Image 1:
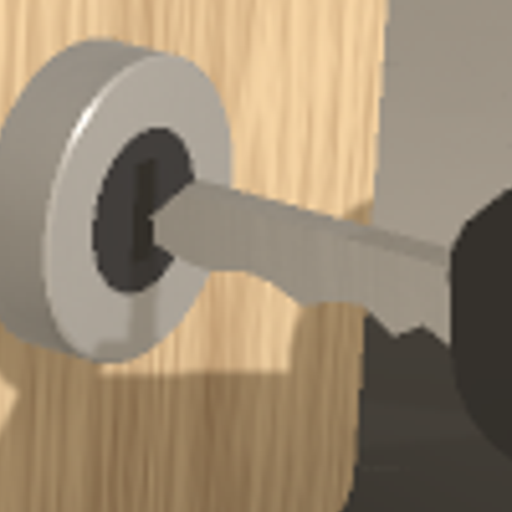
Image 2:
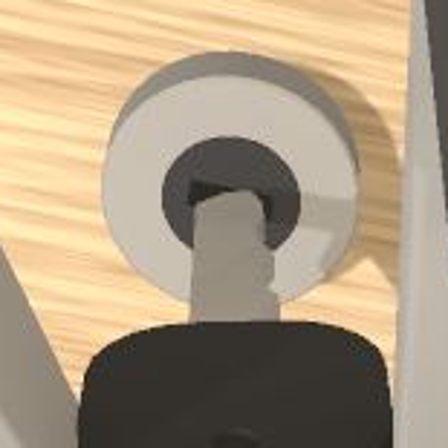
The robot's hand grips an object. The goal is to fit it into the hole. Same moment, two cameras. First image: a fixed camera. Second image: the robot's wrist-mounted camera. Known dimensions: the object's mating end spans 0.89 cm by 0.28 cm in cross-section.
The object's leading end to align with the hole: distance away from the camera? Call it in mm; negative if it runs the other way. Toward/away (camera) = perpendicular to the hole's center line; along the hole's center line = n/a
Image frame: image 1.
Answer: -0.9
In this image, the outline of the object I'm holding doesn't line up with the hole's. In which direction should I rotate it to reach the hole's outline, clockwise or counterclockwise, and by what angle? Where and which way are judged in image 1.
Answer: Clockwise, 14°.
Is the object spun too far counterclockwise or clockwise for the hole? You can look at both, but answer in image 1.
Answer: Counterclockwise
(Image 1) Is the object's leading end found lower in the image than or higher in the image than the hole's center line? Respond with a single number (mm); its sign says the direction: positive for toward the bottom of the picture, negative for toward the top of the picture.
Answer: 0.6
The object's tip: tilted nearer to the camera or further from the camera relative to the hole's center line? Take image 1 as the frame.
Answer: nearer
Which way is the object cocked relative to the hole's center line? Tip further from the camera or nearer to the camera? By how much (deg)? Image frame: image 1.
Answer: nearer, 2 degrees
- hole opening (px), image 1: [143, 210]
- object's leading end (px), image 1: [161, 222]
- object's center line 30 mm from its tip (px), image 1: [460, 306]
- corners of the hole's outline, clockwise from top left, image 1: [136, 163], [156, 156], [151, 257], [130, 264]
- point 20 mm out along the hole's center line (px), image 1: [335, 261]
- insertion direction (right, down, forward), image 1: [-0.75, -0.20, 0.62]
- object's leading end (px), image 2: [239, 203]
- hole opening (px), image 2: [231, 201]
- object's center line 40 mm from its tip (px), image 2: [237, 394]
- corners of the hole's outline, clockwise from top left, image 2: [191, 179], [276, 197], [270, 222], [186, 204]
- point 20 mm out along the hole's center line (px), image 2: [223, 290]
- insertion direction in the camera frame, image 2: [-0.06, -0.59, 0.81]
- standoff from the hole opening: 1.6 mm
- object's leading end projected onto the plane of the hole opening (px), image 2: [240, 197]
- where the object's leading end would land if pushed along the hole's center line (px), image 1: [147, 218]
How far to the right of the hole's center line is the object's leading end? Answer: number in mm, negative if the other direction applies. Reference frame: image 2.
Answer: 0.9
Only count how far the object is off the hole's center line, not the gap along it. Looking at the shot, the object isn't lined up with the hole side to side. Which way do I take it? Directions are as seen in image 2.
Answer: Left
